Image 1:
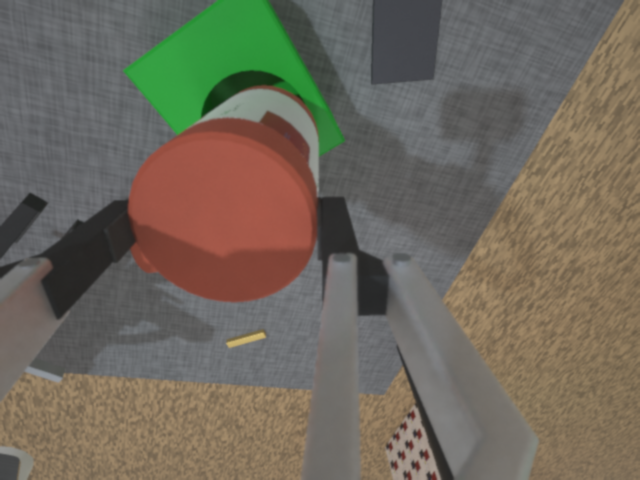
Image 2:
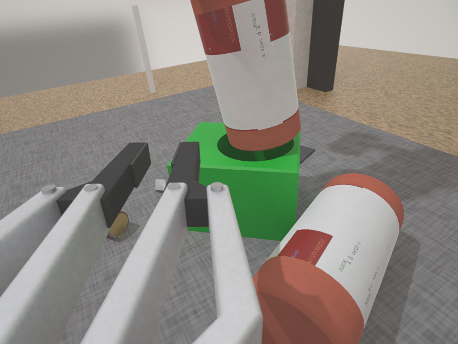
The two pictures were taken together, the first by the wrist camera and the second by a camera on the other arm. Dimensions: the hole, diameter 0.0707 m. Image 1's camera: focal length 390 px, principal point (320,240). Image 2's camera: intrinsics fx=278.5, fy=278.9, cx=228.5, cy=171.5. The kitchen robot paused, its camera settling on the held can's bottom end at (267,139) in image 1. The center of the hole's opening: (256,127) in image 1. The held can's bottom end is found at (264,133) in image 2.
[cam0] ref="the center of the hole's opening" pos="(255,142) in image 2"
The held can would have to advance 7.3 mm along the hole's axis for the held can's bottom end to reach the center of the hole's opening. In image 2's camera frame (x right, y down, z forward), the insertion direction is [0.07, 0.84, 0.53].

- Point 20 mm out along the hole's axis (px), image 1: (256,138)
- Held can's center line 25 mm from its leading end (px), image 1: (263,149)
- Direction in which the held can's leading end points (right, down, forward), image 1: [0.00, -0.46, 0.89]
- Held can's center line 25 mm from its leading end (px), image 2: (259,108)
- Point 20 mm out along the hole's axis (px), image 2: (254,121)
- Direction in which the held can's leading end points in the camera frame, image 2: [0.24, 0.82, 0.52]
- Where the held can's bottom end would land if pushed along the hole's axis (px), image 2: (264,140)
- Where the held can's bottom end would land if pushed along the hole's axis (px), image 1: (267,135)

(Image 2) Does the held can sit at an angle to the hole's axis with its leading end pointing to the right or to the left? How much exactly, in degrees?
10.0° right

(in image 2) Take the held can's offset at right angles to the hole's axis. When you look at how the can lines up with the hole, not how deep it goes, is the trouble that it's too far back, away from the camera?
Yes

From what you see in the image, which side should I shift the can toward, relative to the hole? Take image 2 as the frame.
The left

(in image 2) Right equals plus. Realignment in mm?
-8.6 mm

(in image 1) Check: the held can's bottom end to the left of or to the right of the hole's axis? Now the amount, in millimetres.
7.4 mm right

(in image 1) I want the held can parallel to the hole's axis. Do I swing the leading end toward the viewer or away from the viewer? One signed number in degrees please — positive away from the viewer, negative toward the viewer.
-6.7
